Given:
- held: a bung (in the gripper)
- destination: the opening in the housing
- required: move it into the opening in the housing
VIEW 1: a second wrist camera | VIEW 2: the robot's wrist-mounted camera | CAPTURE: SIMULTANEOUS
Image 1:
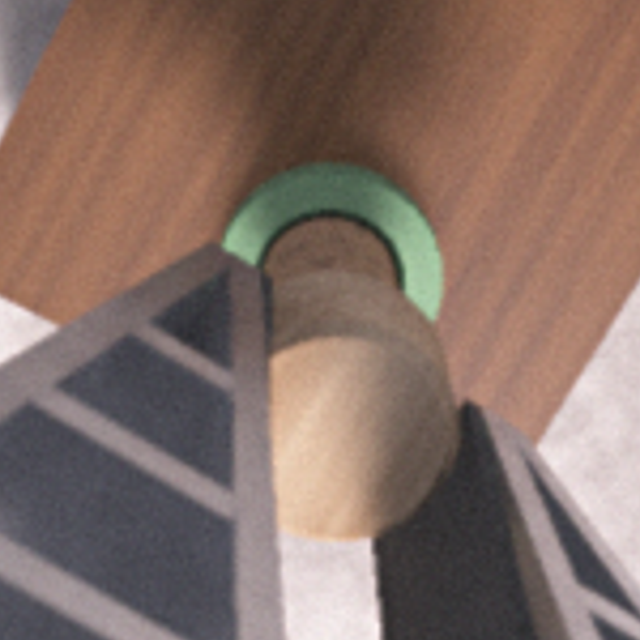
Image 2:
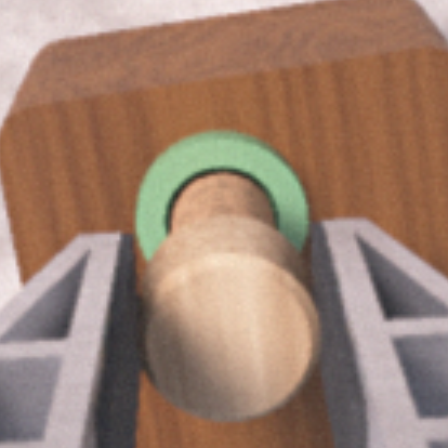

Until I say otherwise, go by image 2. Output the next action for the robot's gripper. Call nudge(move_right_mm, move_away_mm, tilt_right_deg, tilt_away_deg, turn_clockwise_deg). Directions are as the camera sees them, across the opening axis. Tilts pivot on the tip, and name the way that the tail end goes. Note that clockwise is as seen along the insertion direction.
nudge(-0.1, 0.0, 0, 0, 0)
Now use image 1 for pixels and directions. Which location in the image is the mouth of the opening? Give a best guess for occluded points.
(329, 281)
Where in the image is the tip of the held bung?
(328, 281)
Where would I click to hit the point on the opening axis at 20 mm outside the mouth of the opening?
(335, 374)
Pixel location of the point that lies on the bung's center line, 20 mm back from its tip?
(333, 375)
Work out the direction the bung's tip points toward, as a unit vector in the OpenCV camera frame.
[0.00, -0.24, 0.97]
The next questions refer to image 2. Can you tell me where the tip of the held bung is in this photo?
(222, 221)
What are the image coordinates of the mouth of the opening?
(221, 221)
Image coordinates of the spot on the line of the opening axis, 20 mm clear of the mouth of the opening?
(225, 294)
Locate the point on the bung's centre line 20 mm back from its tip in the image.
(226, 294)
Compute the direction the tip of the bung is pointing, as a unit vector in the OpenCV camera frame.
[0.00, -0.24, 0.97]
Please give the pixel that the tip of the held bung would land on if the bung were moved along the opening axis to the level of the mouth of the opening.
(222, 220)
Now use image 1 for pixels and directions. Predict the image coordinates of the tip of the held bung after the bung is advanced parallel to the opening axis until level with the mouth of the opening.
(328, 281)
